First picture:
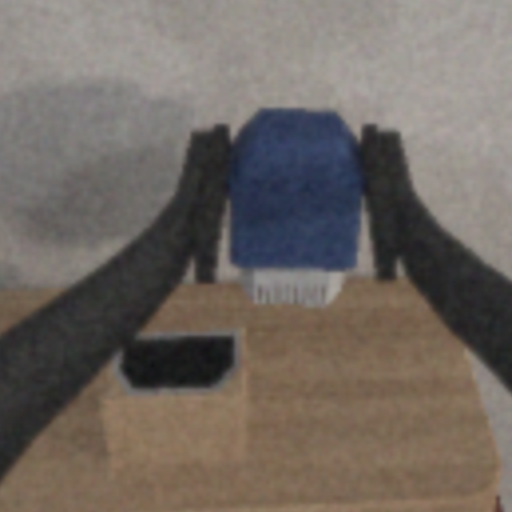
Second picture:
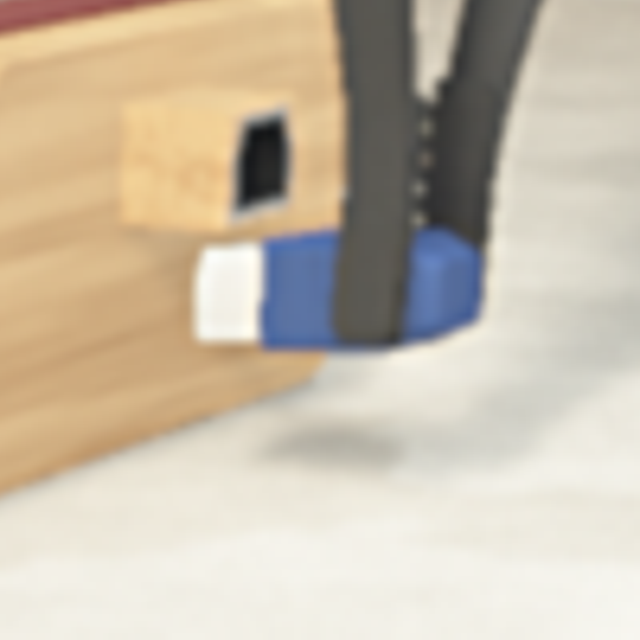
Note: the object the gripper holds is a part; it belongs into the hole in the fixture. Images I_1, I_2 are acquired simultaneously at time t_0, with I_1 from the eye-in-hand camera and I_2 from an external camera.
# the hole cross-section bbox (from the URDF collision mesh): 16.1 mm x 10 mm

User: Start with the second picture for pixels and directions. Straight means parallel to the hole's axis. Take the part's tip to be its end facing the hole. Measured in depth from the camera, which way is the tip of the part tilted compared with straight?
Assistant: Away from the camera
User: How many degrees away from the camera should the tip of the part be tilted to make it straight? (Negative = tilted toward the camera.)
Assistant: -2.3°
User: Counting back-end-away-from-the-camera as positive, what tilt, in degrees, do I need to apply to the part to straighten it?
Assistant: 2.3 degrees
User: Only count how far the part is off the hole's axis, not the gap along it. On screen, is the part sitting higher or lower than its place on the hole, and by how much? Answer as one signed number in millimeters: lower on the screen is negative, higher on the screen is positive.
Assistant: -14.4 mm
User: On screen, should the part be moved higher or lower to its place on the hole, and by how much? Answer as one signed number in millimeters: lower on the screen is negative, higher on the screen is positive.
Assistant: +14.4 mm
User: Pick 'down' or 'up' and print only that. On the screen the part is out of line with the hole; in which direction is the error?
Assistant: down
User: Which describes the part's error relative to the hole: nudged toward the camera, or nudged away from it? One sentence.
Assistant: It's nudged toward the camera.
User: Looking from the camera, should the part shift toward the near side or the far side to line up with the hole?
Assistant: Far side
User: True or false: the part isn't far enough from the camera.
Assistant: True
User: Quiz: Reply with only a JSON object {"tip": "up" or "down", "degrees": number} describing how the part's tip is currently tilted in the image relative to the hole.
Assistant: {"tip": "down", "degrees": 3.6}
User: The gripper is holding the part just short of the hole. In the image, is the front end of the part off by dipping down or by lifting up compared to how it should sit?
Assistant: down
